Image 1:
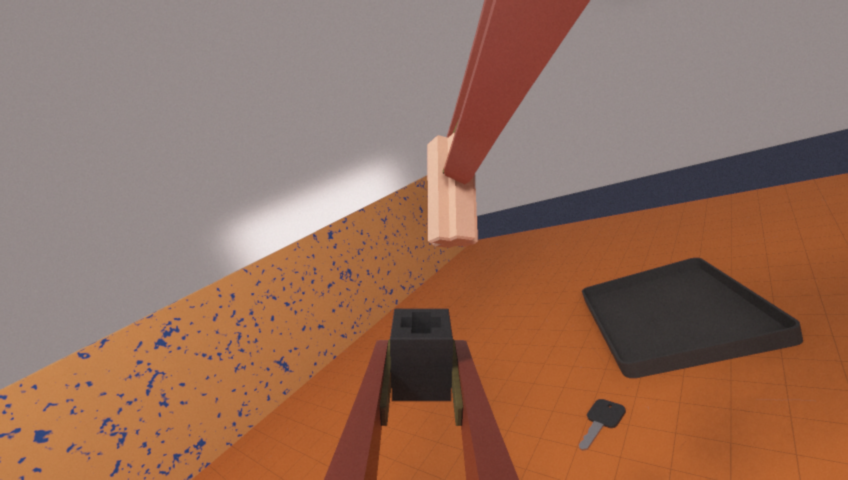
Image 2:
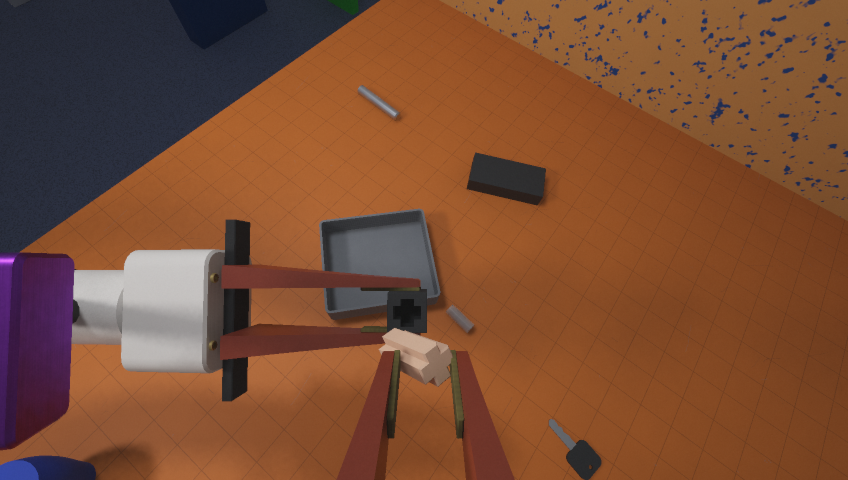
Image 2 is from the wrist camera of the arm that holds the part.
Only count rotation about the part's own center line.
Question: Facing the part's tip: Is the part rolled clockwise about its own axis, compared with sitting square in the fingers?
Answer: yes
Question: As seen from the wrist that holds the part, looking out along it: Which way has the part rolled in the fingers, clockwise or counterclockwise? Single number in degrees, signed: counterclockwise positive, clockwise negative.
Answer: +28
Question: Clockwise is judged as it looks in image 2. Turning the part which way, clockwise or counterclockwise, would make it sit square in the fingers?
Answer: clockwise
